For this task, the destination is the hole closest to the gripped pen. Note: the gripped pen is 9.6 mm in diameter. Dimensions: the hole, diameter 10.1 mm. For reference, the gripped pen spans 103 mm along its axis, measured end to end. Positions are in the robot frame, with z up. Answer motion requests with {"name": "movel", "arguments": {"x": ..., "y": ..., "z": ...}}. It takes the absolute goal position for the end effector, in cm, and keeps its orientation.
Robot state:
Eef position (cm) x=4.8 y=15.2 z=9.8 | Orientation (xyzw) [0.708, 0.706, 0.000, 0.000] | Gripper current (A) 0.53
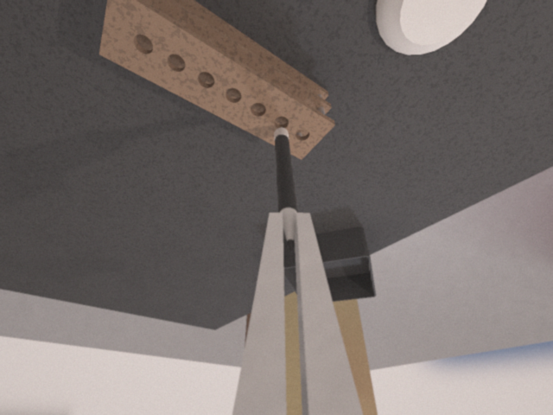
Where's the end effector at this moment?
x=4.8 y=15.2 z=9.8
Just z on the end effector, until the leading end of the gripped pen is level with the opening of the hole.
{"name": "movel", "arguments": {"x": 4.8, "y": 15.2, "z": 9.2}}
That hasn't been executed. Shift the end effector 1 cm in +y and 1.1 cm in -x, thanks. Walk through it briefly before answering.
Now at x=4.8 y=15.2 z=9.8
Move by x=-1.1 y=1.0 z=0.0
x: 4.8 - 1.1 = 3.7
y: 15.2 + 1.0 = 16.2
z: 9.8 + 0.0 = 9.8
Final answer: {"name": "movel", "arguments": {"x": 3.7, "y": 16.2, "z": 9.8}}
